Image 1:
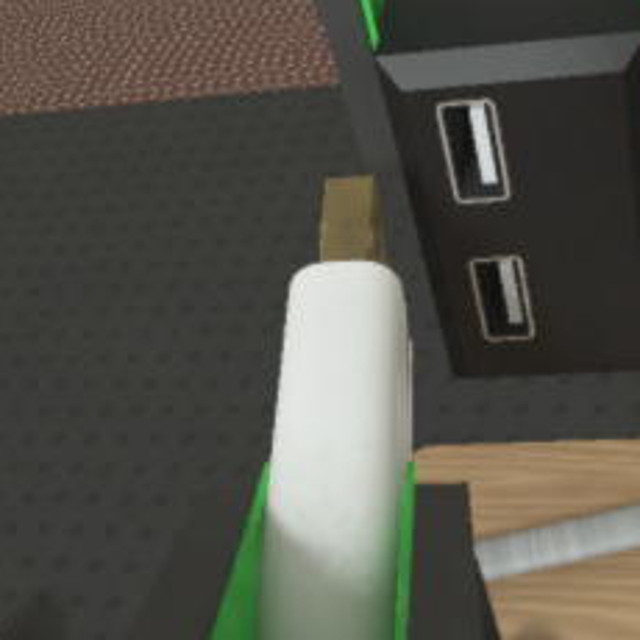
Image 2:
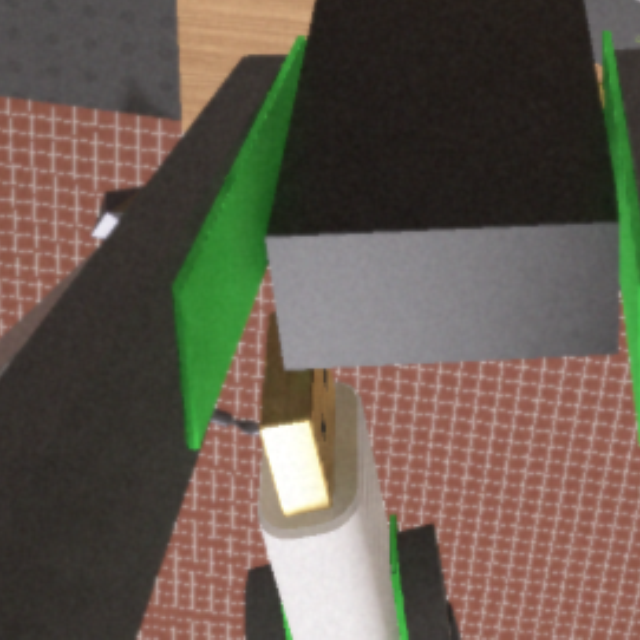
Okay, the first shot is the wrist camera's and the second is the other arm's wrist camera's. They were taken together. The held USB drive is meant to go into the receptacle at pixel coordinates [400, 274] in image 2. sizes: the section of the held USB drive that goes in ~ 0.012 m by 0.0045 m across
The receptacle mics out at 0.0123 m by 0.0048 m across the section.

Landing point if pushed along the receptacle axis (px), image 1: (368, 156)
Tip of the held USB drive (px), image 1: (358, 223)
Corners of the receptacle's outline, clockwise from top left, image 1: (439, 106), (489, 101), (506, 196), (459, 200)
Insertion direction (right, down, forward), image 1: [0.08, -0.68, 0.73]
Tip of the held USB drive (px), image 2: (288, 362)
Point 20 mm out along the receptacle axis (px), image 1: (463, 304)
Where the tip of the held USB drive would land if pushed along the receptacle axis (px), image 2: (277, 285)
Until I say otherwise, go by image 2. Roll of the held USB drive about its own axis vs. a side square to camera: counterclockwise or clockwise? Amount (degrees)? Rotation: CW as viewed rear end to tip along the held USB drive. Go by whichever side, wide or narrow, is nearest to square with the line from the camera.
Counterclockwise, 15 degrees
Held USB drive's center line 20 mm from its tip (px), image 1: (348, 390)
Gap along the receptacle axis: 9.4 mm
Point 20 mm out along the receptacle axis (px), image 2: (413, 430)
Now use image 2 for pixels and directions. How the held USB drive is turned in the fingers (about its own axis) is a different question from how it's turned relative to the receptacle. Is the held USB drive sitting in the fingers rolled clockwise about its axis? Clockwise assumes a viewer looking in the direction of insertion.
No
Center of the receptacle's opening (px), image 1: (474, 152)
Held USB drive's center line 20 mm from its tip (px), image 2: (324, 506)
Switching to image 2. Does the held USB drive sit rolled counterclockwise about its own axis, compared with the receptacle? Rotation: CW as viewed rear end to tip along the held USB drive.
No
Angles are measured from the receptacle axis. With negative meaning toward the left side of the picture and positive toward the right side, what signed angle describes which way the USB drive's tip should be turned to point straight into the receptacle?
+4°
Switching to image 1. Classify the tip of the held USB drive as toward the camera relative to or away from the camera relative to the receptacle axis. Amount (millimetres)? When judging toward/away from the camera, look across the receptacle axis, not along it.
Away, 2.2 mm
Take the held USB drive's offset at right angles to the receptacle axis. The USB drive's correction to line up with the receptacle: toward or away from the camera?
Toward
